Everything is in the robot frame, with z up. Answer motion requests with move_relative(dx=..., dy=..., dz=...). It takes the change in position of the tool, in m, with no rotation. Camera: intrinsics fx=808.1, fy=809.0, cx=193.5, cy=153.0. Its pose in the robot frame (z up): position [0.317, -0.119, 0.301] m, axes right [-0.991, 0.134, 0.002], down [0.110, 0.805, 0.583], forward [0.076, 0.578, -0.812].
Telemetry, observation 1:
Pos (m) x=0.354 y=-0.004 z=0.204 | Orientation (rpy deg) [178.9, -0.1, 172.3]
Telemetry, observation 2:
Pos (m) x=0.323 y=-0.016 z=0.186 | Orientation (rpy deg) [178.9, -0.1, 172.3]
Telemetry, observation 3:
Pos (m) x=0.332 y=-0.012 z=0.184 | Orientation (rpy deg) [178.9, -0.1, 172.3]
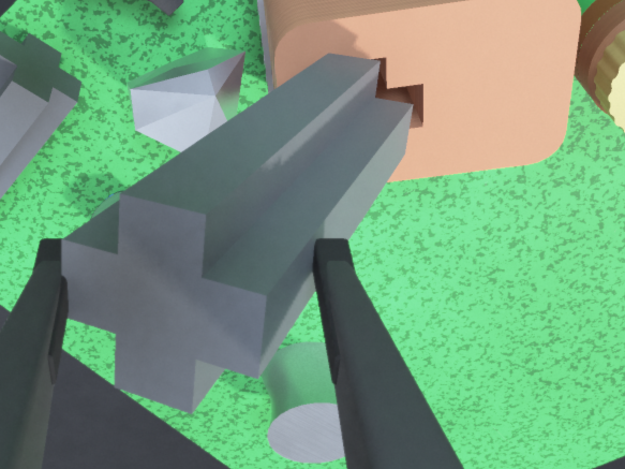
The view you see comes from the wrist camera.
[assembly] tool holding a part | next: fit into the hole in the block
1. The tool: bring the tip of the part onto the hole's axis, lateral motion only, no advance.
move_relative(dx=-0.006, dy=0.006, dz=0.000)
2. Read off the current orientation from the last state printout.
[178.9, -0.1, 172.3]
